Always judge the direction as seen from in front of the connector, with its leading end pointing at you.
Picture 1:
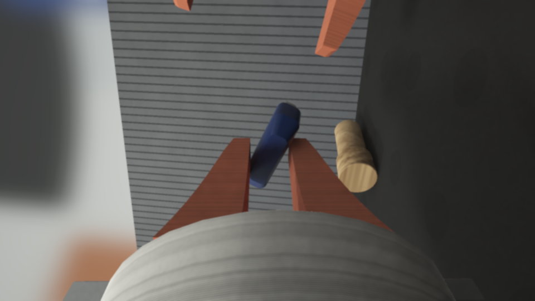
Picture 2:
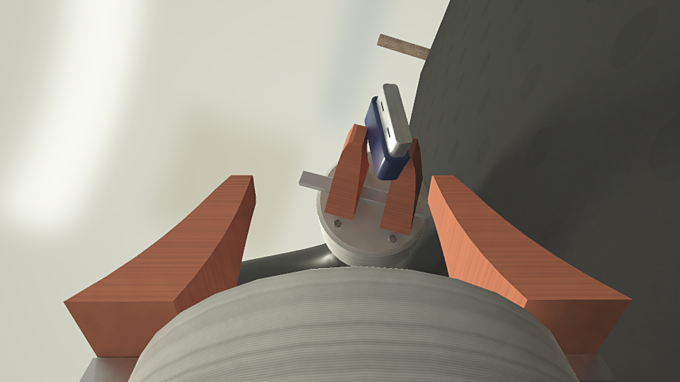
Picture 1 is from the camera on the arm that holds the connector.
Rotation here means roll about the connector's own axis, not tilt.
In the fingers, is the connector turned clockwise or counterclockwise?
Counterclockwise
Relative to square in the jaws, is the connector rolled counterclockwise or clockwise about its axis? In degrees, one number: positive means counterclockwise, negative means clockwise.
+25
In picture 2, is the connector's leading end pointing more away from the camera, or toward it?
Toward
